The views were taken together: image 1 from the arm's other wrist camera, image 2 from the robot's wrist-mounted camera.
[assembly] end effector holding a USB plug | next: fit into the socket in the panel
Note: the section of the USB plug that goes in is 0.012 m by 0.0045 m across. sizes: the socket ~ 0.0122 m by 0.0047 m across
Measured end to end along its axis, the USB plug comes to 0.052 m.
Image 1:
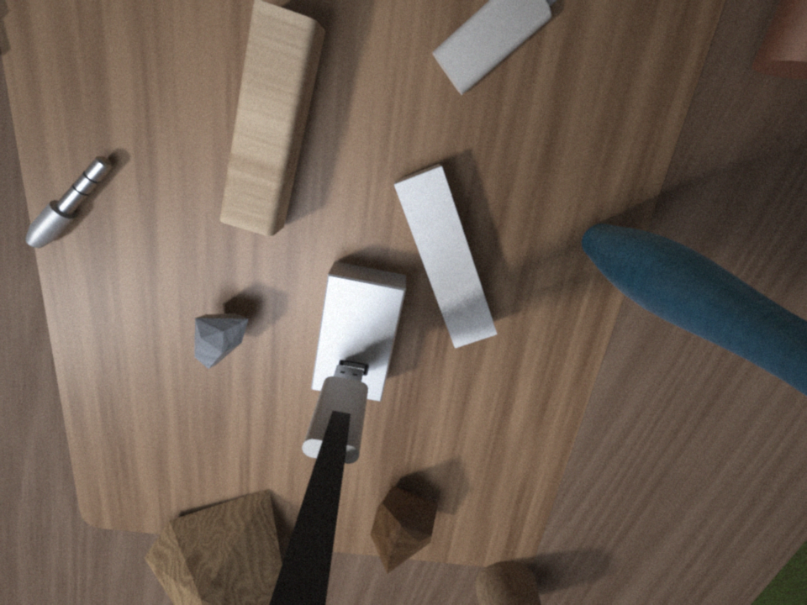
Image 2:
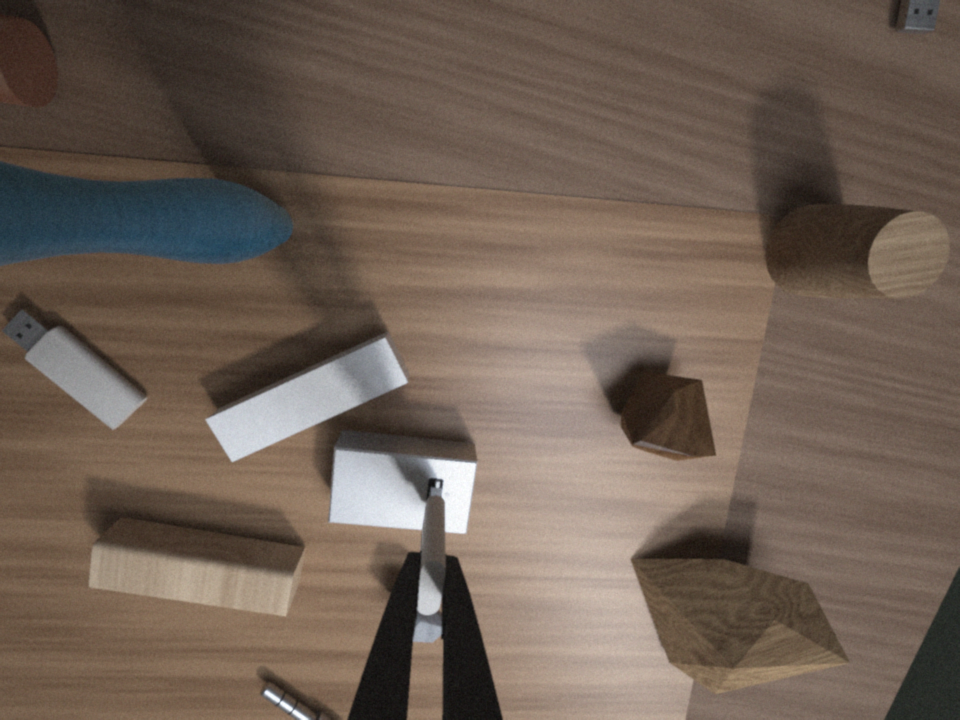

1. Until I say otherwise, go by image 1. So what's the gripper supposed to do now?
Move the USB plug 1.4 mm right. Then push it straight in.
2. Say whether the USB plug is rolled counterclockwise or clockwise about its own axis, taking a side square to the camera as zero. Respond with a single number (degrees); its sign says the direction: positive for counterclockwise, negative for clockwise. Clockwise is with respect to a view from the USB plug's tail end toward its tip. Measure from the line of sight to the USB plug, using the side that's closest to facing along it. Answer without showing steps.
1
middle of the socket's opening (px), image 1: (353, 367)
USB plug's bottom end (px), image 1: (349, 371)
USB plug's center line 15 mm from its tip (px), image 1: (345, 389)
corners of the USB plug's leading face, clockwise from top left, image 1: (336, 364), (363, 369), (361, 378), (335, 373)
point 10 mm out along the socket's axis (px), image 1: (350, 379)
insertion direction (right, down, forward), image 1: [0.00, -0.36, 0.93]
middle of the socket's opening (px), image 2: (434, 493)
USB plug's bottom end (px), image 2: (434, 501)
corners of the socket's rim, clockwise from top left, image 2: (430, 479), (442, 480), (438, 507), (426, 506)
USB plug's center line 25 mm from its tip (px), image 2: (432, 536)
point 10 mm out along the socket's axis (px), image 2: (434, 506)
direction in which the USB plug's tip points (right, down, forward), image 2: [-0.06, -0.24, 0.97]
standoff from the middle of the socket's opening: 3.5 mm
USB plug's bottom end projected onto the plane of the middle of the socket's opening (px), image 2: (434, 496)
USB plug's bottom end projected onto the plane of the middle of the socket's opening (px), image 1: (350, 367)
